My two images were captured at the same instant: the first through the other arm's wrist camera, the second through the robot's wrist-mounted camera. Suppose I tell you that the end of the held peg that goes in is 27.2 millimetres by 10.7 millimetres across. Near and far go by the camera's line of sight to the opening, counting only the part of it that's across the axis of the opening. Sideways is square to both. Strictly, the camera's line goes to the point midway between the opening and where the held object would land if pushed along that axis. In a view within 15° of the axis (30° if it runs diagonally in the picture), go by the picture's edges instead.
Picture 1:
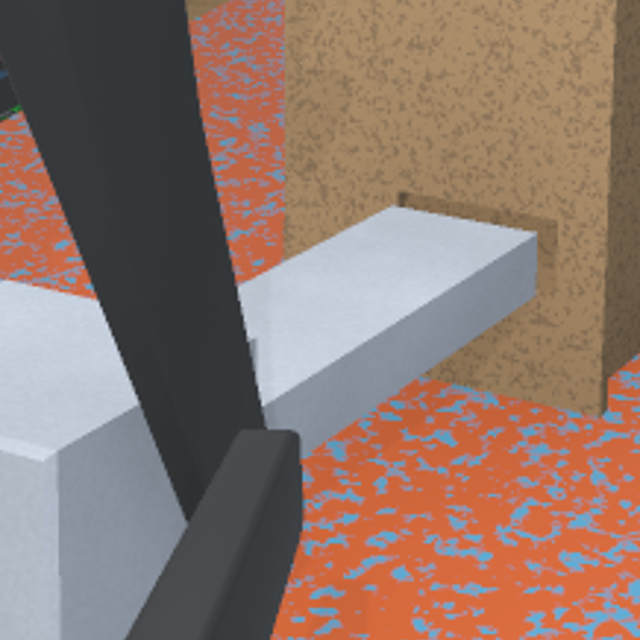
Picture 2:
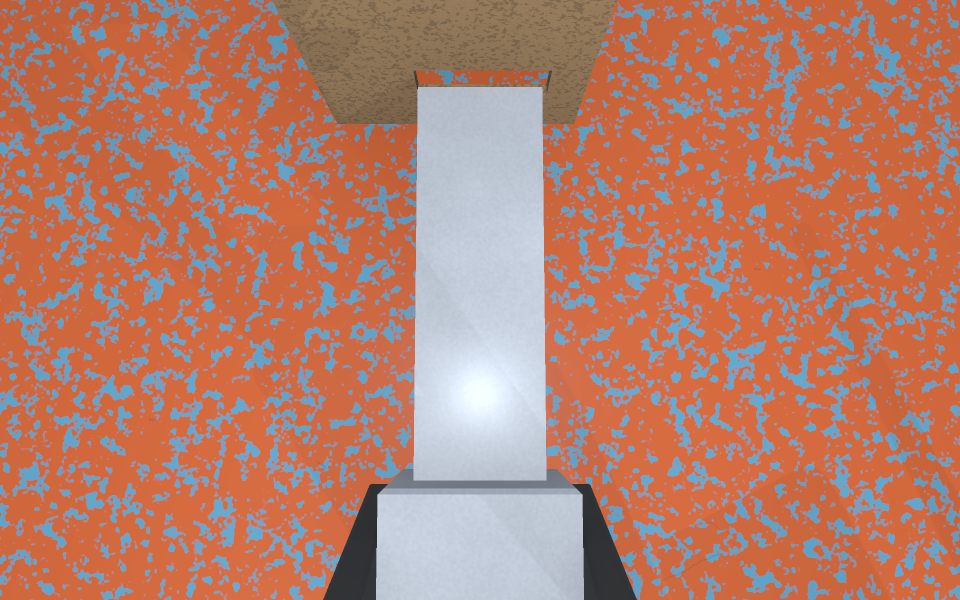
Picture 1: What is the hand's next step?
It's lined up and straight, so slide it straight in.
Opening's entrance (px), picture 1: (475, 244)
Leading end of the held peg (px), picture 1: (463, 250)
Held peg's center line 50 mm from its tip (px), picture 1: (289, 354)
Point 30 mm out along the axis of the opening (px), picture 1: (379, 301)
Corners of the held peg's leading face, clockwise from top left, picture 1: (392, 205), (537, 233), (535, 295), (391, 266)
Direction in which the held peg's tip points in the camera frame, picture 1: [0.40, -0.16, 0.90]
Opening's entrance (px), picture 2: (482, 83)
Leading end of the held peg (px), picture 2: (480, 96)
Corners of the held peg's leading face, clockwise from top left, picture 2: (417, 87), (542, 87), (538, 105), (421, 105)
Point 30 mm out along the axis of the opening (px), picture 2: (482, 213)
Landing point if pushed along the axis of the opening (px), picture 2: (480, 83)
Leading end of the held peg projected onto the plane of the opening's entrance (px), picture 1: (472, 244)
